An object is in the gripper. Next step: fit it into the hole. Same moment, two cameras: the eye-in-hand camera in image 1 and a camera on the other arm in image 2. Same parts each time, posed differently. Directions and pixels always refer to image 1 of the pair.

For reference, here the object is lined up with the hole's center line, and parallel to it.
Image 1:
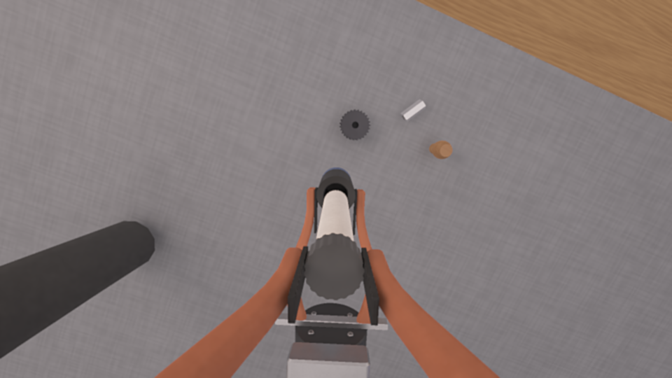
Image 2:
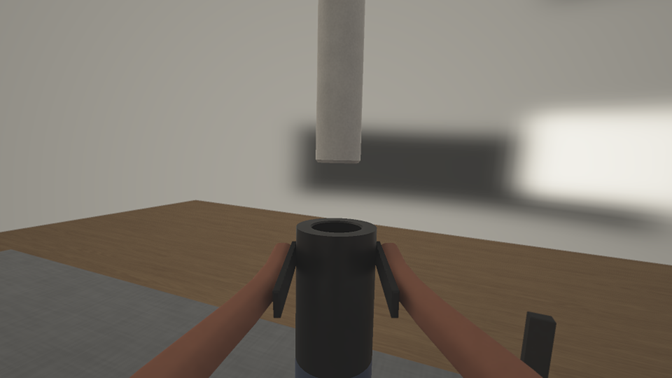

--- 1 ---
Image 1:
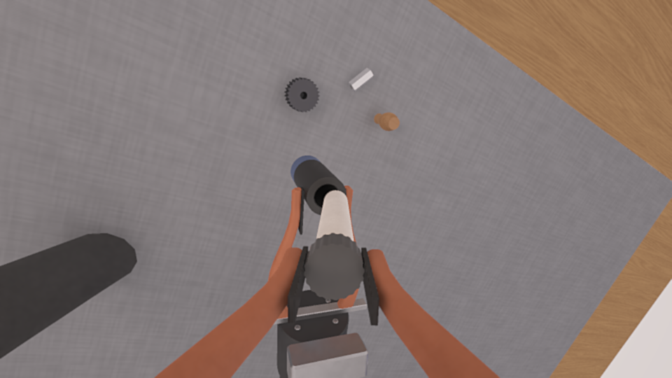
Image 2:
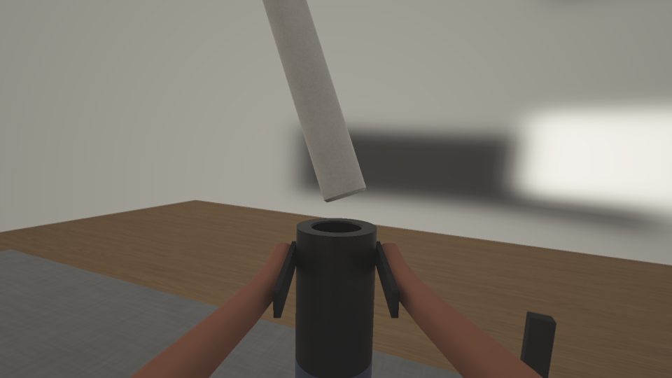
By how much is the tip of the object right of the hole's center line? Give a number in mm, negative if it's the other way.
3.1

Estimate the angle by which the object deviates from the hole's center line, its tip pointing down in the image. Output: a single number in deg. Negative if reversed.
10.5

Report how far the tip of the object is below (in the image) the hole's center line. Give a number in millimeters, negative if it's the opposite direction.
0.0
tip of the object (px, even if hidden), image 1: [335, 201]
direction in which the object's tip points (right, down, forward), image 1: [0.00, -0.17, 0.98]

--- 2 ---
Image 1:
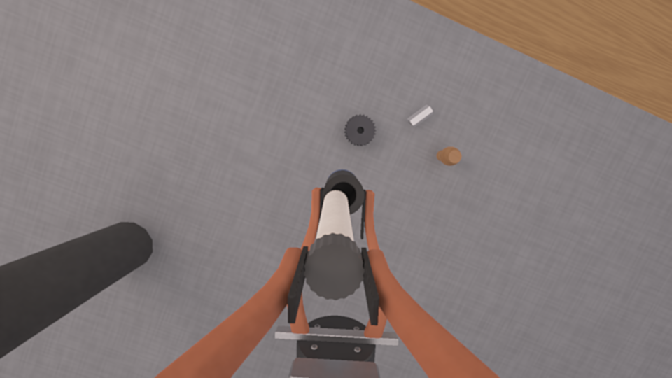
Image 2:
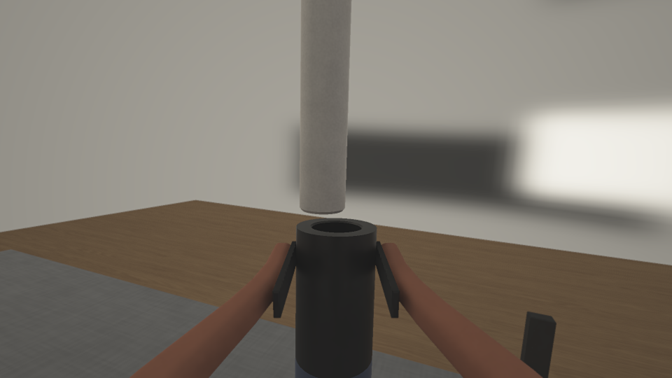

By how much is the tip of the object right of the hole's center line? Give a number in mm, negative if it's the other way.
-5.4

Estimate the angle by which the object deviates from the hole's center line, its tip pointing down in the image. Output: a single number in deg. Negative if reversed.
-3.0

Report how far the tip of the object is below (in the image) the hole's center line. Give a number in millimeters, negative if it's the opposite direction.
3.6
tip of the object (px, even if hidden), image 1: [335, 201]
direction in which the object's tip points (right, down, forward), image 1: [0.00, -0.17, 0.98]

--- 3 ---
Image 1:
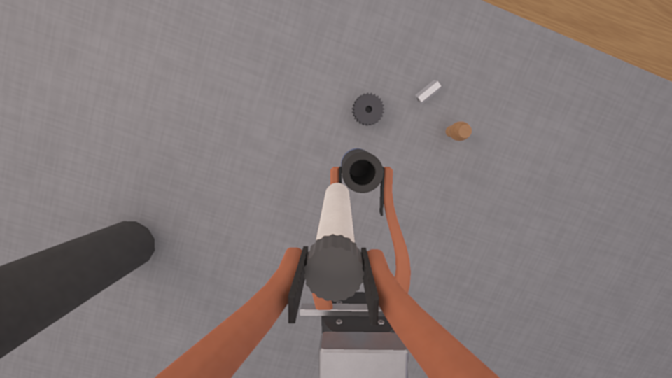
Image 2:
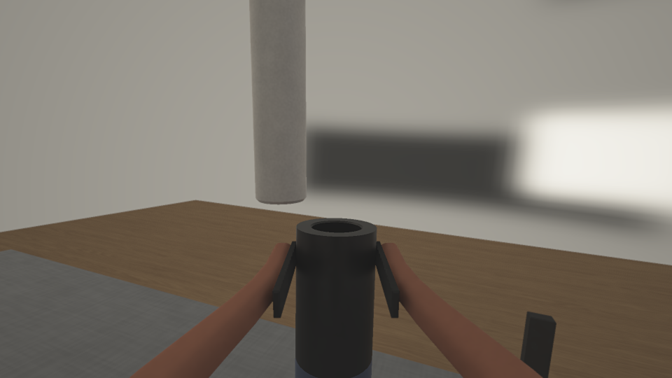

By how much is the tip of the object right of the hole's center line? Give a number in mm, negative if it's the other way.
-18.1

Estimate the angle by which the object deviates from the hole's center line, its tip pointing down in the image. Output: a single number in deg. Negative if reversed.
-3.3

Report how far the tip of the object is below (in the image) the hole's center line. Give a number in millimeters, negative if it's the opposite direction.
13.4
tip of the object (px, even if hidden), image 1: [337, 194]
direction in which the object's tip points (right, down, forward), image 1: [0.01, -0.23, 0.97]

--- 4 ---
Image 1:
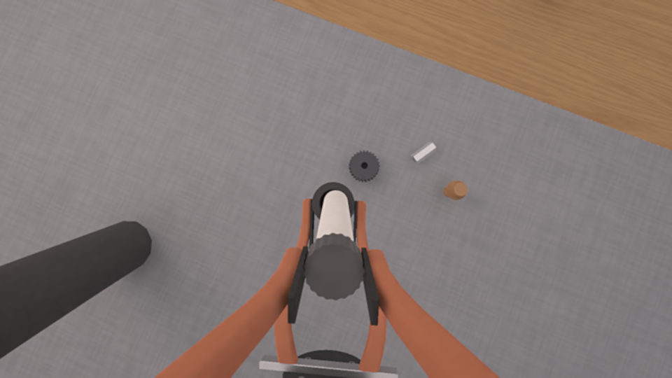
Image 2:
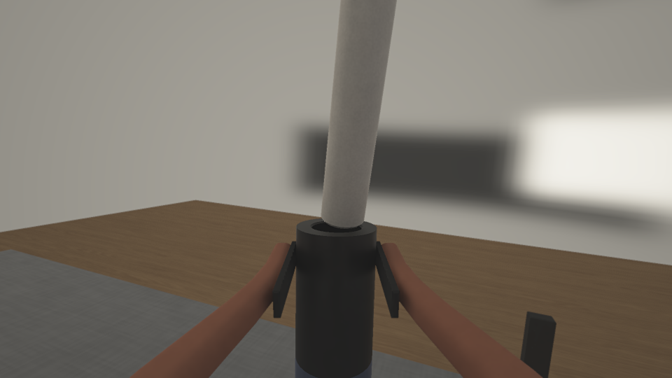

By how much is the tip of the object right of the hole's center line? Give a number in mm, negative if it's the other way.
2.1

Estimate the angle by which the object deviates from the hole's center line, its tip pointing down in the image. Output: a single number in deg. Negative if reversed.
-15.1

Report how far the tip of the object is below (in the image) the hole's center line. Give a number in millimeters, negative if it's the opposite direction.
-0.8
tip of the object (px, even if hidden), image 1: [335, 201]
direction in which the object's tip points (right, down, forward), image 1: [0.00, -0.17, 0.98]

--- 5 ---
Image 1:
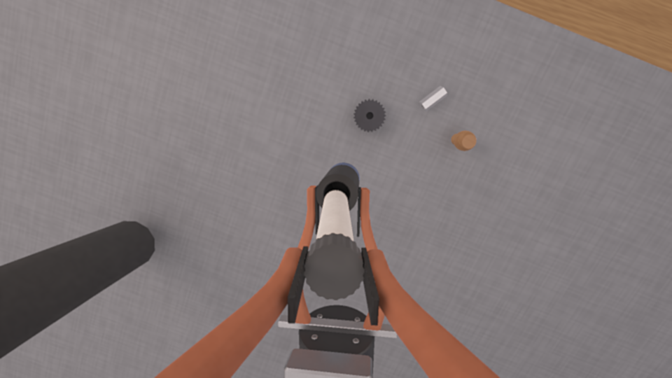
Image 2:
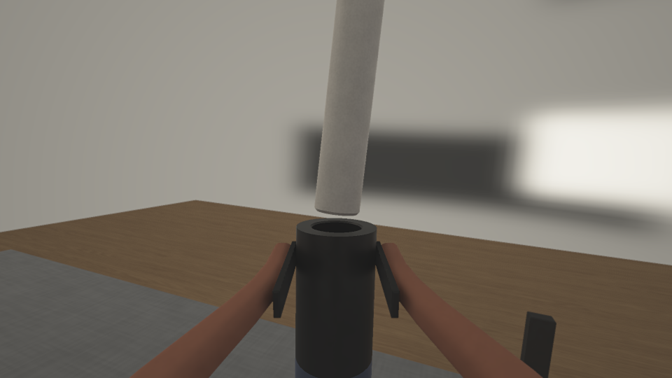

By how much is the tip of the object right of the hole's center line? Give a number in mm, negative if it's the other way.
-0.2

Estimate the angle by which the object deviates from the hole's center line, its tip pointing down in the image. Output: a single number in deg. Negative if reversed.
2.0

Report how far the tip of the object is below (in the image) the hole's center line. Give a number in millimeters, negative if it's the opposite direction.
3.7
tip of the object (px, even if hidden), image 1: [335, 201]
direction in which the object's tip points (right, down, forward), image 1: [0.00, -0.17, 0.98]
